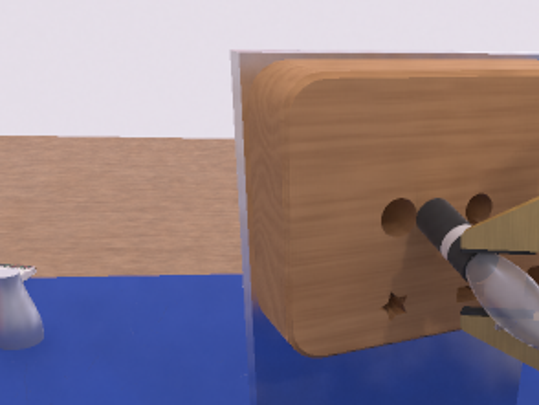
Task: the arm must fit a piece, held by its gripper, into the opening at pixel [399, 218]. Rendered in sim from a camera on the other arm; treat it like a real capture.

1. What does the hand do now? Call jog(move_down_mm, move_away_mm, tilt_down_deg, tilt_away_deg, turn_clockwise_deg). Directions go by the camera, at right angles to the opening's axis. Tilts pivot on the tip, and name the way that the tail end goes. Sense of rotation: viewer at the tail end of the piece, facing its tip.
jog(4.9, -7.5, -12, -8, 0)
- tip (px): (432, 214)
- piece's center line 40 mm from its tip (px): (520, 307)
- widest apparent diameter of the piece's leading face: 38 px
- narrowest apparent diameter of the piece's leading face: 26 px
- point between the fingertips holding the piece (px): (462, 280)
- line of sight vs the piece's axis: 45 degrees
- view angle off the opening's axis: 33 degrees
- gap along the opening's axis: 1 mm
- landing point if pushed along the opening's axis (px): (429, 213)
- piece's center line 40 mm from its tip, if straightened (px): (528, 266)
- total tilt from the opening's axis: 15 degrees
